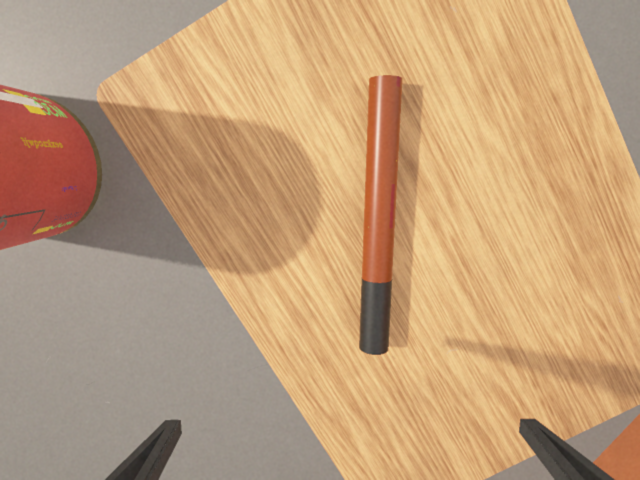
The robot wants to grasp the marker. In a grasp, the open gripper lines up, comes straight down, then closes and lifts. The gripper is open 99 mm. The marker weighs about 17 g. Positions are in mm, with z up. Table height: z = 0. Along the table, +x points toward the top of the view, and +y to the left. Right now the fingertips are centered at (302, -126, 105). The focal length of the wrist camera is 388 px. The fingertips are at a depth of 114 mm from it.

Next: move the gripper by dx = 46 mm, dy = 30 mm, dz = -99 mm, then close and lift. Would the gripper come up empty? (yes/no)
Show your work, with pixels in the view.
Open fingertips: (182, 220) and (372, 220)
Their height above the table: 6 mm
Way in: a finger hits the marker at (381, 219).
Answer: yes
